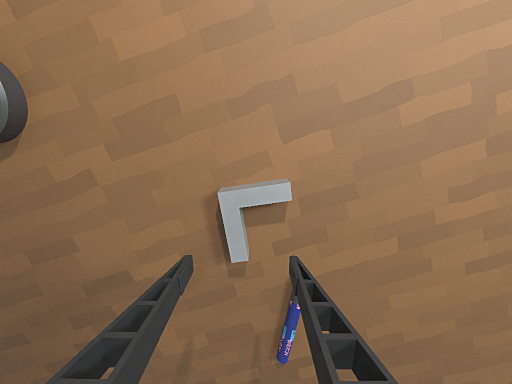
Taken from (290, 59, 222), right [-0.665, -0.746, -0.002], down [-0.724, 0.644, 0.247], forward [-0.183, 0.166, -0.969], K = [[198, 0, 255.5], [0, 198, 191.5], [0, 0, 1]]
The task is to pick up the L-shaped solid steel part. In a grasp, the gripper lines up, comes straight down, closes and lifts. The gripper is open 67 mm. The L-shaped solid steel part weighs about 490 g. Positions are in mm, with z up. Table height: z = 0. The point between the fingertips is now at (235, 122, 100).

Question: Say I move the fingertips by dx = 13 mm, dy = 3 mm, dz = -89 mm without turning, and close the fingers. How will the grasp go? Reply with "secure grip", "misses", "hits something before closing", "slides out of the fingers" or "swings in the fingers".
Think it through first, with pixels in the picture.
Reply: Open fingertips: (207, 209) and (267, 210)
Their height above the table: 11 mm
Way in: clear.
The fingers overlap it by 12 mm from their tips.
Width at the pads: 20 mm
Once gripped, the pads press on it head-on.
Weight: about 490 g
Center of mass: (246, 211), 17 mm horizontally from the middle of where it's gripped
The pads can hold that.
Answer: secure grip
